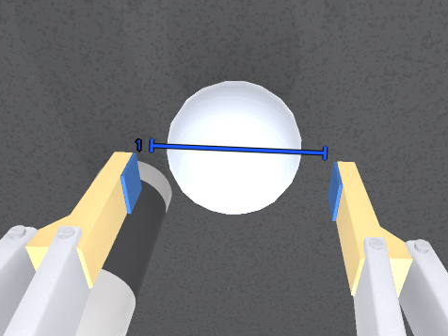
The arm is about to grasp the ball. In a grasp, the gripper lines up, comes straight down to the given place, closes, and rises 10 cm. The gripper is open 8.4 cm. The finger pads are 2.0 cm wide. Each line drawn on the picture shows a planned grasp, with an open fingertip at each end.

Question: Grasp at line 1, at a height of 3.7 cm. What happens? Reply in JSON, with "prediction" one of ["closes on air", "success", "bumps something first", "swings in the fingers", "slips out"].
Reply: {"prediction": "success"}
